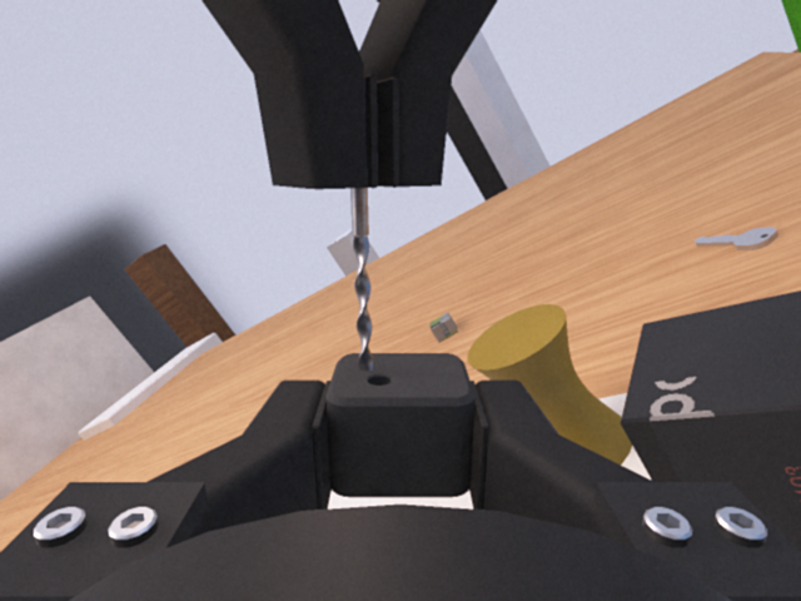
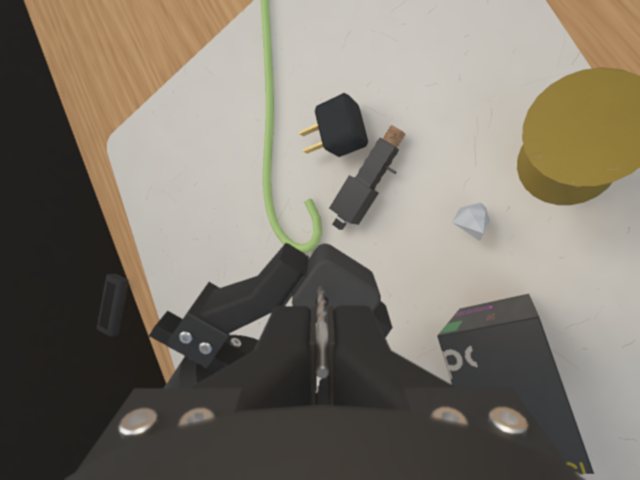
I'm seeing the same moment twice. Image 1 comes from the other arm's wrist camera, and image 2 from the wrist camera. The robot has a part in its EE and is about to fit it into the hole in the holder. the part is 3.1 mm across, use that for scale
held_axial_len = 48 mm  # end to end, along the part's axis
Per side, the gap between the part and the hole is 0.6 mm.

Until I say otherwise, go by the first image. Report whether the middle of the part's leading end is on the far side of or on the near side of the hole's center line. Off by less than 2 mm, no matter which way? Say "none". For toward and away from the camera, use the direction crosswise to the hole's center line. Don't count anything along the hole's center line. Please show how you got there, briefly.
The first image: leading end at [365, 369], hole at [379, 379]
The second image: leading end at [322, 289], hole at [322, 302]
Let g be the gap along the axis, d the offset away from the first image's camera, and s the offset to the right in the first image
s ≈ -2.6 mm
In the first image it looks 2.0 mm out along the axis: 0.9 g + 0.43 d + 0.01 s = 2.0
In the second image it looks -4.5 mm out along the axis: 0.45 g - 0.77 d + 0.45 s = -4.5
Solving: g = 0.1 mm, d = 4.4 mm
So: Far side

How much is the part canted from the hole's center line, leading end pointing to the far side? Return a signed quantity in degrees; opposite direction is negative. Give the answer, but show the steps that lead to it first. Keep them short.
If it were straight, the part would be seen about 66° from end-on
It's seen about 67° from end-on
Its rear end leans 67 - 66 = 1° to the far side, so its leading end points to the near side
So: -1

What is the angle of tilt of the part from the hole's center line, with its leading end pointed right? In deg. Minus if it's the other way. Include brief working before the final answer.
Leading end at [365, 369]
30 mm back along its center line: [359, 214]
If it were straight, that would be at [362, 215]
The difference has a component of 2.5 px left
At about 5.57 px/mm, that's 2.5 / 5.57 = 0.4 mm
Its rear end leans asin(0.4 / 30) = 1° that way, so its leading end points right
So: +1
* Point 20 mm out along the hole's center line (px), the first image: [378, 275]
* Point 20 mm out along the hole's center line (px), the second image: [322, 332]
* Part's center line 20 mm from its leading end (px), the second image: [322, 316]
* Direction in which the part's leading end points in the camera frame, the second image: [0.00, -0.27, 0.96]
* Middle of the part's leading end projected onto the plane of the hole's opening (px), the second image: [322, 289]
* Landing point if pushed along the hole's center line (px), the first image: [365, 370]
